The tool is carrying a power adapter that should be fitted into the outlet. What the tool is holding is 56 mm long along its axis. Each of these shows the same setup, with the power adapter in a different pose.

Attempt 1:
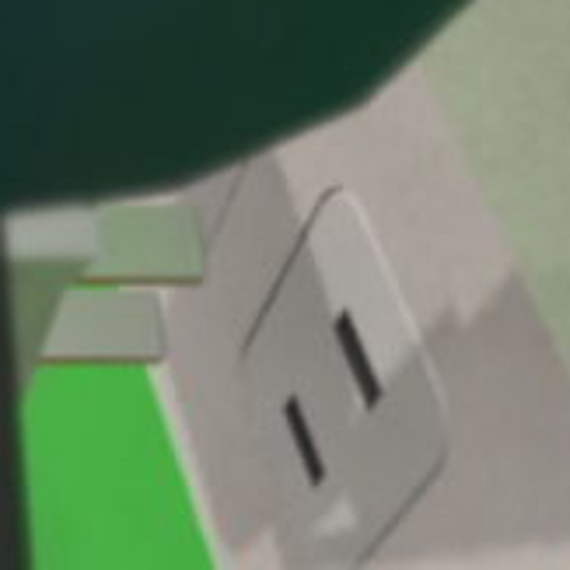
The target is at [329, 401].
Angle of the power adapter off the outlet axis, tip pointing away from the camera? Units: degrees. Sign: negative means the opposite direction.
-5

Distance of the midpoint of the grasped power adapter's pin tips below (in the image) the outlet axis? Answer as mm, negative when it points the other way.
-11

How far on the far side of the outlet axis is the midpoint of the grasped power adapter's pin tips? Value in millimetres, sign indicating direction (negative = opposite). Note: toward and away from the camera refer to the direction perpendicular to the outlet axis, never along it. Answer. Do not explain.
4

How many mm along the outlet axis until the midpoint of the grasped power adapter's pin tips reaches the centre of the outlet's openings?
9 mm

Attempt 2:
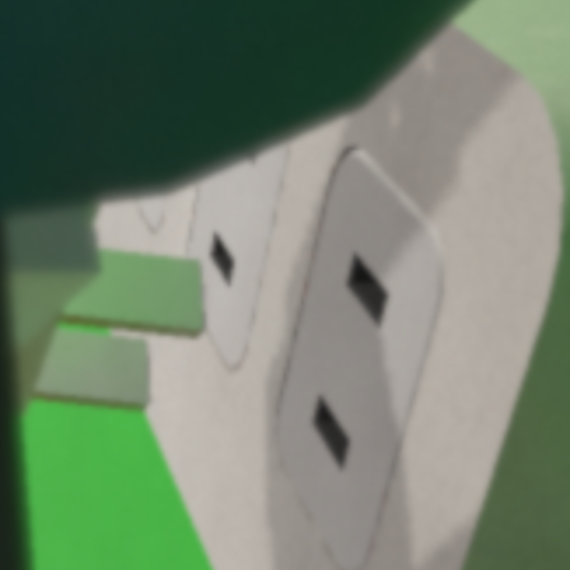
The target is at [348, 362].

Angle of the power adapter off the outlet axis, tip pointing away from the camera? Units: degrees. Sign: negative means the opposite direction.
2

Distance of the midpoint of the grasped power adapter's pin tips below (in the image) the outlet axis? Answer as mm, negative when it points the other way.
-2

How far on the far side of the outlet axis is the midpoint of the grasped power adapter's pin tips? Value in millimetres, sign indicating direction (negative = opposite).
4

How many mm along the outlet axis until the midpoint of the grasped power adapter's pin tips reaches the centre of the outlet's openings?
13 mm

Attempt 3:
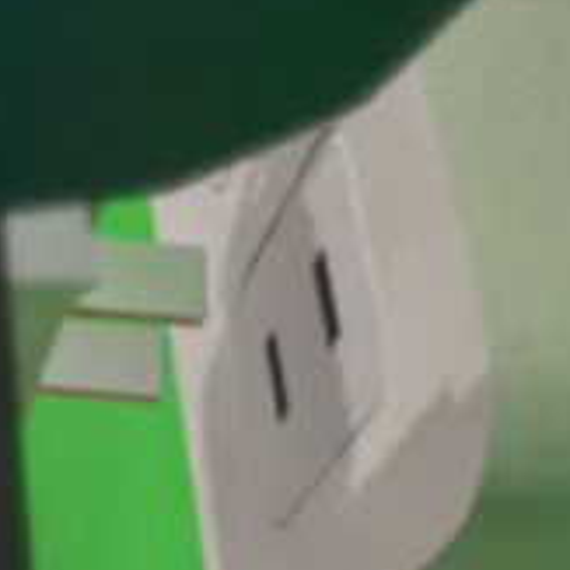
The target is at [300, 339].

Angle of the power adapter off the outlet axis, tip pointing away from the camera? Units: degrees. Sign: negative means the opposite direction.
-3

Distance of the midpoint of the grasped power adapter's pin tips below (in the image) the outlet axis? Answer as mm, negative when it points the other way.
-1

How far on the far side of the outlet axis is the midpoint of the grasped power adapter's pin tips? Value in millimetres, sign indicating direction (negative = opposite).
-2

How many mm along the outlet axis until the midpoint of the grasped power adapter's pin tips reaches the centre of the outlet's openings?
10 mm

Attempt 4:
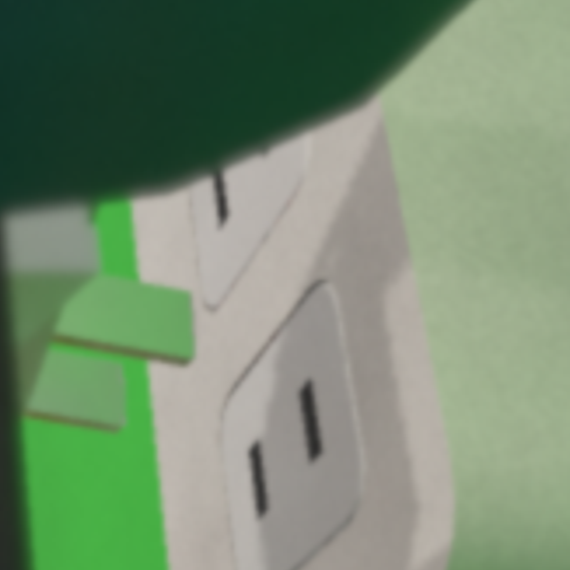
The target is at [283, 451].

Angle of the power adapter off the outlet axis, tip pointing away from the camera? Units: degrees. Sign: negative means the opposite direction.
7

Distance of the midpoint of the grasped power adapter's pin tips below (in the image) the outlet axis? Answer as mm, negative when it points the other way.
-7

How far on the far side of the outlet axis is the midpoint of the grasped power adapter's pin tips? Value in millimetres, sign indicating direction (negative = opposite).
-15

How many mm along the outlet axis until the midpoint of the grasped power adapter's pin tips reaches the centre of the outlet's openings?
18 mm
